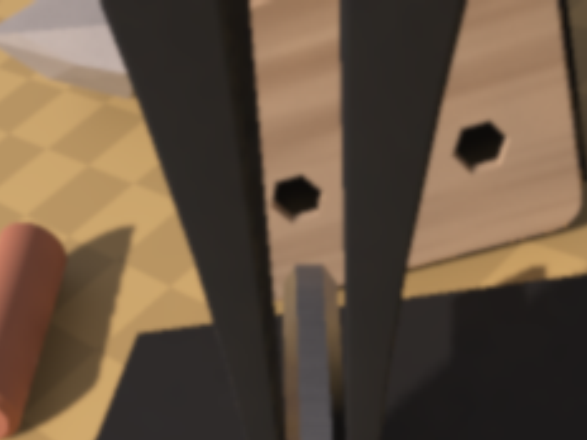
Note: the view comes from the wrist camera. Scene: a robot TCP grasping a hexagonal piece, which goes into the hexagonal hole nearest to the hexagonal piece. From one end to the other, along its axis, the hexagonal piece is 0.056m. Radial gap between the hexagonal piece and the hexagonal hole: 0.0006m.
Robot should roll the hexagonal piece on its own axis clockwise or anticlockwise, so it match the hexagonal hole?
anticlockwise
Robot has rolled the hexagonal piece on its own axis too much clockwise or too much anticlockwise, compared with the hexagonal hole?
clockwise
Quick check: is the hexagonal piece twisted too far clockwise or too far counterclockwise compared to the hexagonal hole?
clockwise
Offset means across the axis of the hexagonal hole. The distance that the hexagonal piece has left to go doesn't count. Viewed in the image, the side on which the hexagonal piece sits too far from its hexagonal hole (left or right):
Right
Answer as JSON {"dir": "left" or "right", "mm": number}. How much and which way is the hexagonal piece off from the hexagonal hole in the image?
{"dir": "right", "mm": 2.6}
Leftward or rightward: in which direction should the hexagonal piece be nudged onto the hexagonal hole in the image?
Leftward
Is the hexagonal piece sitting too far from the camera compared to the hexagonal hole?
No
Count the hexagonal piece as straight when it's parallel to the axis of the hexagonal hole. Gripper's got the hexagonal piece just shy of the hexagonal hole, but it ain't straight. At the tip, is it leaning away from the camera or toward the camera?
Toward
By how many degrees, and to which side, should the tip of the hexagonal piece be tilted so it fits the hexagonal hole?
3° to the right
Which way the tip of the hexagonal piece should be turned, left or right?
It should be turned to the right.
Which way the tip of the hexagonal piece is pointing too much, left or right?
It points too much to the left.
